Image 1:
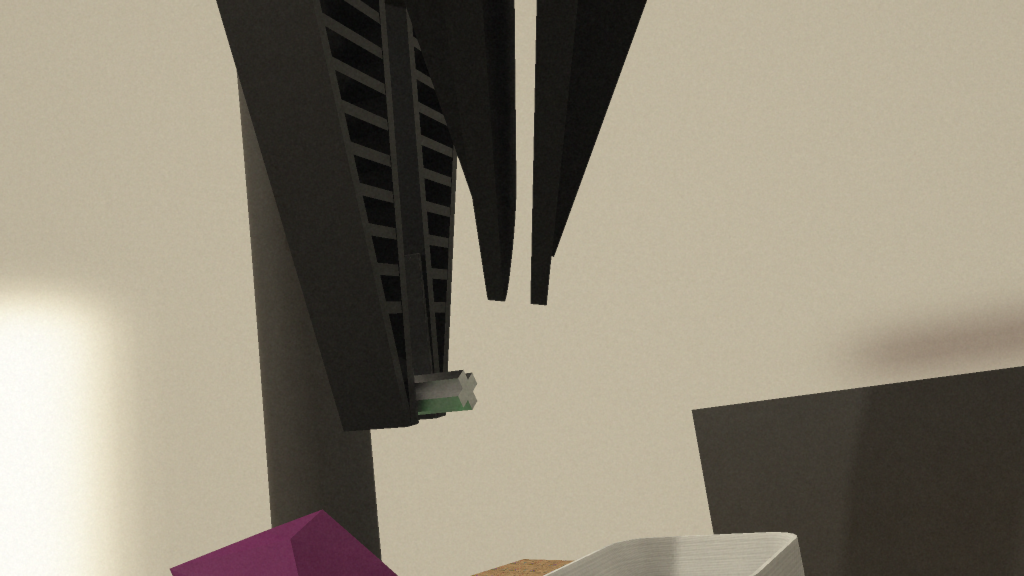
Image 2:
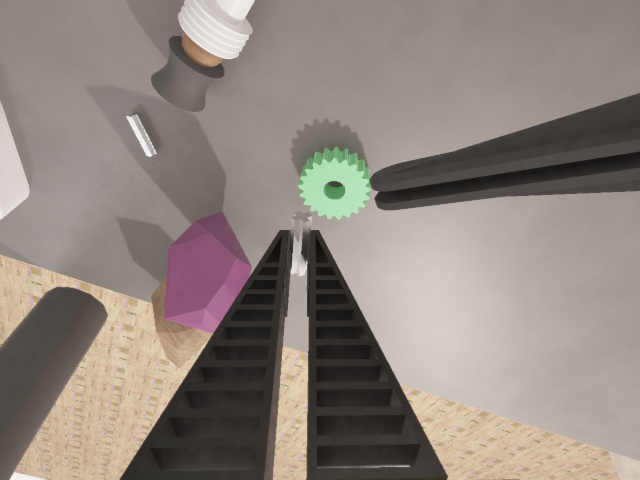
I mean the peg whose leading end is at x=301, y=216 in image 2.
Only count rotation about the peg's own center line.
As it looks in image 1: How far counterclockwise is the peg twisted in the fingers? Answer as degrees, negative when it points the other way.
31
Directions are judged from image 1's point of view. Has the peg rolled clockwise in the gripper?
No
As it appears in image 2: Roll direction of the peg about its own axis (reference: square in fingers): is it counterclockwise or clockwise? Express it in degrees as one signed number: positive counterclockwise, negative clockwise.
31
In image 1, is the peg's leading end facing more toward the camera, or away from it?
Toward
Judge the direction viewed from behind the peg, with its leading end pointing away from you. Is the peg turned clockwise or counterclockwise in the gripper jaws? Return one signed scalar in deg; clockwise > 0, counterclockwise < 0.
31
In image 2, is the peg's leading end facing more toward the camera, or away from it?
Toward
